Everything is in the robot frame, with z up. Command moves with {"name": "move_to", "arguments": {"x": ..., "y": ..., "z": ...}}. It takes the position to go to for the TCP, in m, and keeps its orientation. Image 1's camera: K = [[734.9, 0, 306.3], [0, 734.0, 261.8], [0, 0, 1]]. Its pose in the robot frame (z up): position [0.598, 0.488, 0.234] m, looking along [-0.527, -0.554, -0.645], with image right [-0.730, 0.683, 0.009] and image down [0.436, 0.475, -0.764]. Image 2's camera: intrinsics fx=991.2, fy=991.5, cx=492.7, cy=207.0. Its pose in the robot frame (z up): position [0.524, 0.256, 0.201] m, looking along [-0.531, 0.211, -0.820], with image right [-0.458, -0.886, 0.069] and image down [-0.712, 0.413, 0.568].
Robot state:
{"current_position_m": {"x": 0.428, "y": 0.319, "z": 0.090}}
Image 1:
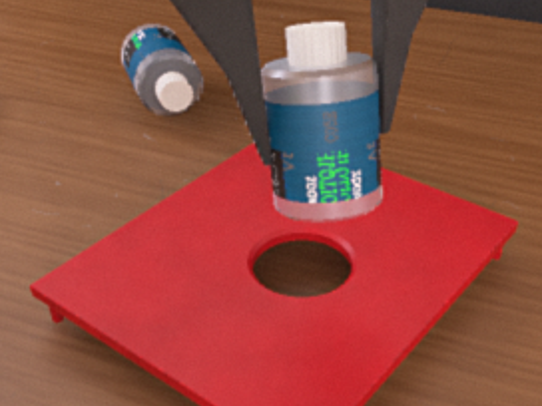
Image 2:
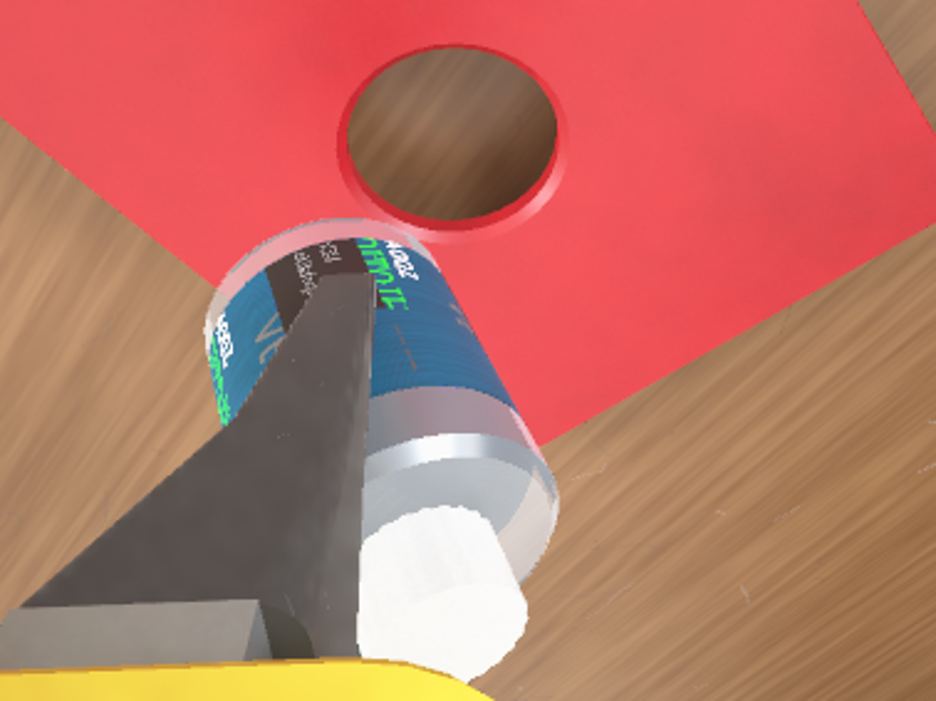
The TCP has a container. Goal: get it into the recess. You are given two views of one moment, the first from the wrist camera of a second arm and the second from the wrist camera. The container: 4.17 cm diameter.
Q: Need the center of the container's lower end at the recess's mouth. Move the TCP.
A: {"name": "move_to", "arguments": {"x": 0.420, "y": 0.296, "z": 0.043}}
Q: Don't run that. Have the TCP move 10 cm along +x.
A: {"name": "move_to", "arguments": {"x": 0.528, "y": 0.319, "z": 0.090}}
